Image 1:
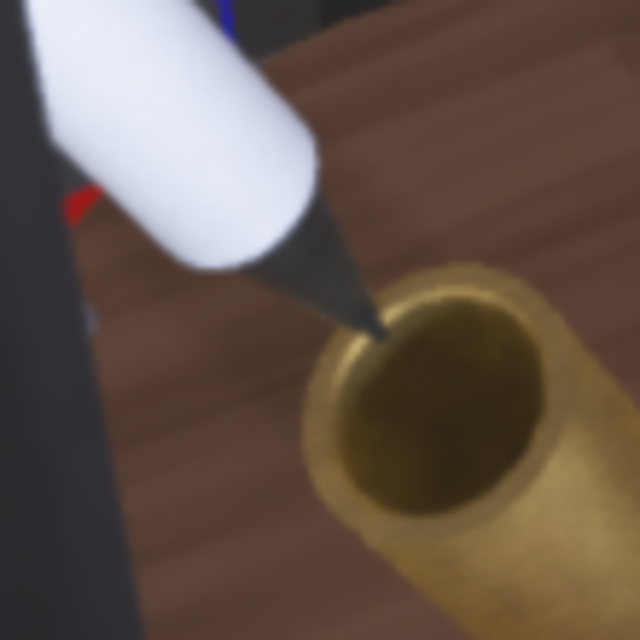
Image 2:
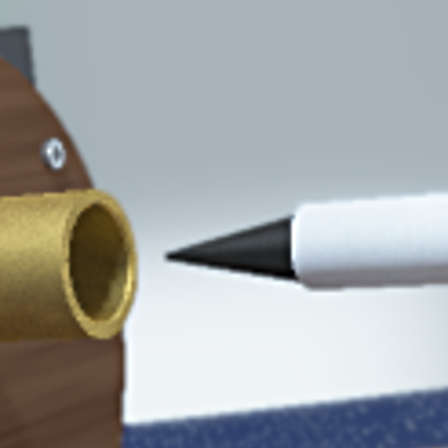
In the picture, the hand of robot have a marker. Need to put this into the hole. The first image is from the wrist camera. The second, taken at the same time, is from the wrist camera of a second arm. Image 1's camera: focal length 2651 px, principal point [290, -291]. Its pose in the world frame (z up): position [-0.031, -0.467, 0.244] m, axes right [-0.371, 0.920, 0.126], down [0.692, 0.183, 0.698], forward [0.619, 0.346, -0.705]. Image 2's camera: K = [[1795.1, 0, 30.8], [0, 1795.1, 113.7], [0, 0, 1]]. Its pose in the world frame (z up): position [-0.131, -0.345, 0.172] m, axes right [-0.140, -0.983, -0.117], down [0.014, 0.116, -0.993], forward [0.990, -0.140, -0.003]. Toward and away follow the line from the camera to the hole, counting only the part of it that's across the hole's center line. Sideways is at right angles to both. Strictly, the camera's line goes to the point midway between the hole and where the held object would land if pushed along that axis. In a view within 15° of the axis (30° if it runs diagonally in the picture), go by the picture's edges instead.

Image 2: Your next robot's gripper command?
It's lined up and straight, so slide it straight in.
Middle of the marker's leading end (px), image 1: [381, 335]
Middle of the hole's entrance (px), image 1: [434, 400]
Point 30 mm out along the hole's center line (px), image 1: [232, 193]
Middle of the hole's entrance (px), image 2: [101, 263]
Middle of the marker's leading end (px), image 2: [165, 256]
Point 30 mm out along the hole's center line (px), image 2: [302, 251]
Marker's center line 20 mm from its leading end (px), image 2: [302, 248]
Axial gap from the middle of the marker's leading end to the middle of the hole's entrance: 10.5 mm
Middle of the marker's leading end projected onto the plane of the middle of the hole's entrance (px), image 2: [97, 261]
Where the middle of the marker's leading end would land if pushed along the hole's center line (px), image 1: [446, 402]
